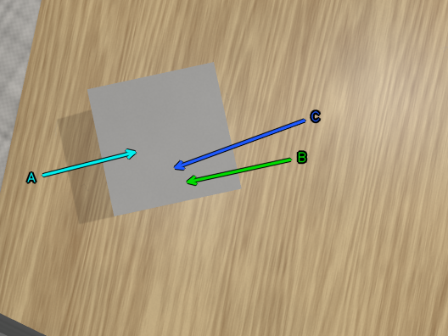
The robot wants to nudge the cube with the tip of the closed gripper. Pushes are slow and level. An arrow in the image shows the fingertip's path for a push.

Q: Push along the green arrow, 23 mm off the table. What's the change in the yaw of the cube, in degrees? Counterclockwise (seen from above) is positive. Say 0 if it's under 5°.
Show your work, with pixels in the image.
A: The push goes from (290, 159) to (188, 181).
In the image, it goes mostly left.
The center of mass is at (167, 141).
The push's line passes below the center of mass.
Pushing left, below the center of mass, turns it clockwise.
Answer: -37
